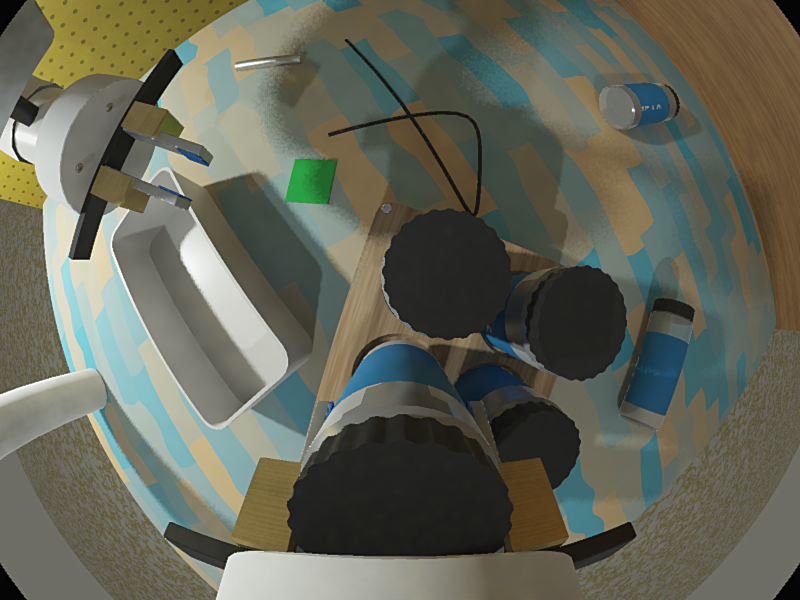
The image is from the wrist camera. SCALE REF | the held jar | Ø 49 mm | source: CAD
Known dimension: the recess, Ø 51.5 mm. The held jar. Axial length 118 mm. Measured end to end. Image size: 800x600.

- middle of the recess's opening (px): (397, 378)
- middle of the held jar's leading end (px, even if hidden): (399, 382)
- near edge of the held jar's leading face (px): (400, 343)
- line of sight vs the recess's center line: 15.3 degrees
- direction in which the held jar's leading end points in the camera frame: [0.00, 0.00, 1.00]
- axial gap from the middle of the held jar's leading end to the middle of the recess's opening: 10.8 mm
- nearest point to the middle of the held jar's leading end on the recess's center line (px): (397, 383)
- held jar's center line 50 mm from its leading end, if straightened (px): (399, 415)
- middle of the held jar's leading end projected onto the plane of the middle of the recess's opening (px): (399, 377)

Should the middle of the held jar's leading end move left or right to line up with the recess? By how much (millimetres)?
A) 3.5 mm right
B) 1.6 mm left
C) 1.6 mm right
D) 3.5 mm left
B

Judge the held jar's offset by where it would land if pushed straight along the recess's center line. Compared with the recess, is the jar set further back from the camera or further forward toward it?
Further forward

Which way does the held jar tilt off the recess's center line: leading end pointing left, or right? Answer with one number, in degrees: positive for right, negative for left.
0.0

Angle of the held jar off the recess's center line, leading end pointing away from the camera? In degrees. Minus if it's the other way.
0.0
